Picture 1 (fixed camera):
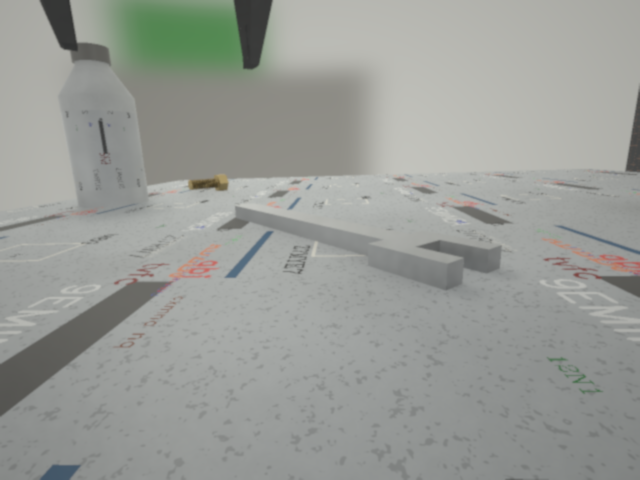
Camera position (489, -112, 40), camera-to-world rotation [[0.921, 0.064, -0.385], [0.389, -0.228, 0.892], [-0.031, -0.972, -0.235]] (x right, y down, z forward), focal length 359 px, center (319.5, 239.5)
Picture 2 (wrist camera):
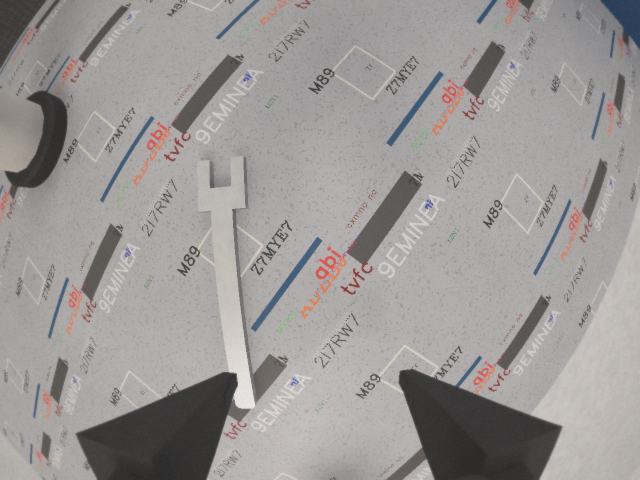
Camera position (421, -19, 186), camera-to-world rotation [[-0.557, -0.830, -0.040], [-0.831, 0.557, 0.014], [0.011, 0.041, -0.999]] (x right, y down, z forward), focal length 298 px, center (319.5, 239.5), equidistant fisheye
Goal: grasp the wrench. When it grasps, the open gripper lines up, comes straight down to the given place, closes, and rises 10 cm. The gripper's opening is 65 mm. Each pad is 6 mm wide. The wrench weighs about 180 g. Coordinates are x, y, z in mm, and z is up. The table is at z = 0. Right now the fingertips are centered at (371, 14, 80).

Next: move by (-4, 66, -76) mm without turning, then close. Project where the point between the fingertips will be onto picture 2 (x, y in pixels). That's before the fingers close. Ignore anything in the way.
(240, 374)

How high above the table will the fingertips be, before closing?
4 mm

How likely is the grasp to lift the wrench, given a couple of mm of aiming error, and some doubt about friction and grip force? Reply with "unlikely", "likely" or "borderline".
likely

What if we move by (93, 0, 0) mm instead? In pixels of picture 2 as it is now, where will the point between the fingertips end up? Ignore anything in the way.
(183, 184)

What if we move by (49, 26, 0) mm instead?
(191, 315)

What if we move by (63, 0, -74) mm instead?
(260, 240)

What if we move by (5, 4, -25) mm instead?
(305, 351)
